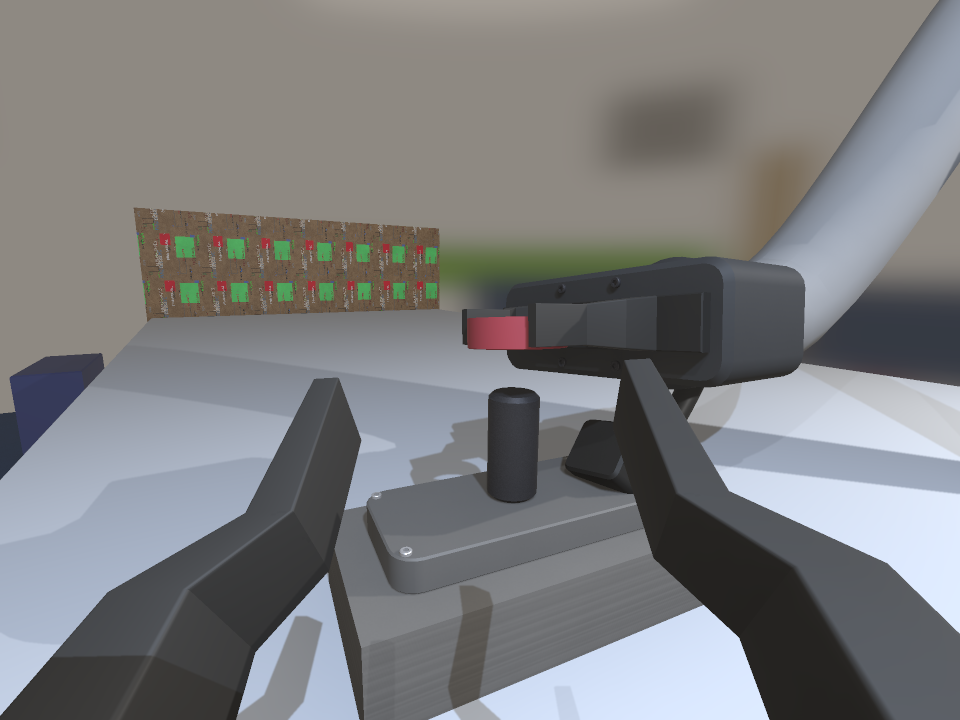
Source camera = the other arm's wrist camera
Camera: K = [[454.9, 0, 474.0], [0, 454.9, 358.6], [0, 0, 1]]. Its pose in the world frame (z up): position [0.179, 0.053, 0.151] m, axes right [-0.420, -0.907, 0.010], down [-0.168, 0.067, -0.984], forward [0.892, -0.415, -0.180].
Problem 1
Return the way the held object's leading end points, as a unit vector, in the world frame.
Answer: [-0.12, 0.02, -0.99]
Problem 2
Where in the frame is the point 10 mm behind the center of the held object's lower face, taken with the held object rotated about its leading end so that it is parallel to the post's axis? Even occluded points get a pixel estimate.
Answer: (517,324)
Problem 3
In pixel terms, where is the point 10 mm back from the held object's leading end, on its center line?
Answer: (516,324)
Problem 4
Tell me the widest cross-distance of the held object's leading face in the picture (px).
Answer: 100 px
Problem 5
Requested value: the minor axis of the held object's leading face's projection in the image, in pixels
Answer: 4 px
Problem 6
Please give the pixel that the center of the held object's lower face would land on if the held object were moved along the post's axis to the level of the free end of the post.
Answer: (515,394)
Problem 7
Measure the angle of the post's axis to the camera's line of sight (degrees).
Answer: 76°
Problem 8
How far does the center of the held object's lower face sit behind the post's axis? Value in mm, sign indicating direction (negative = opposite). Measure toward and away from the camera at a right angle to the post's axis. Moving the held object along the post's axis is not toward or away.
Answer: -3.0
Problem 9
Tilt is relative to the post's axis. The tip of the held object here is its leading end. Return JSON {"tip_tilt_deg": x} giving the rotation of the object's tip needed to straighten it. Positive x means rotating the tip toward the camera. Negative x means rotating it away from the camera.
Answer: {"tip_tilt_deg": -6}
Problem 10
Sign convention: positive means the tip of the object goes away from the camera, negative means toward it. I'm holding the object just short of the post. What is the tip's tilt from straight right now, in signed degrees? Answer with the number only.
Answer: -6
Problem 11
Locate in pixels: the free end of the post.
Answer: (514,392)
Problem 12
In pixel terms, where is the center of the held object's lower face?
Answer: (517,347)
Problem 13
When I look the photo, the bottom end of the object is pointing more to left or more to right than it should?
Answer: right
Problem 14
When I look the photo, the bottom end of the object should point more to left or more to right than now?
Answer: left
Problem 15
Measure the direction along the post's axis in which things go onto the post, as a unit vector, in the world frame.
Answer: [0.00, 0.00, -1.00]
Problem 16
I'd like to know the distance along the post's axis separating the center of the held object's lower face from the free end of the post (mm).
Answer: 20.7 mm
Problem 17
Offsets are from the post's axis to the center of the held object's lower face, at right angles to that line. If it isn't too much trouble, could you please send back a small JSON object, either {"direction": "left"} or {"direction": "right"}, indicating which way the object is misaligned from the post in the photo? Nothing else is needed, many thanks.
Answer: {"direction": "right"}
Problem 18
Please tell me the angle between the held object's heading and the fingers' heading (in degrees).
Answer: 90°
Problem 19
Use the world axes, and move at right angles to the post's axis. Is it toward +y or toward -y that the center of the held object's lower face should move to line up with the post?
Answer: -y
